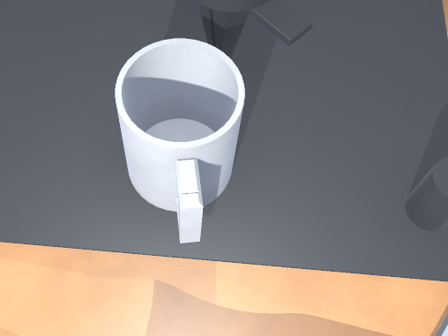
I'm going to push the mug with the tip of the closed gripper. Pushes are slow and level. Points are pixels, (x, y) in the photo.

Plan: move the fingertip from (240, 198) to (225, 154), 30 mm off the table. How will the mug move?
It slides, and turns counterclockwise by about 20° (seen from above).
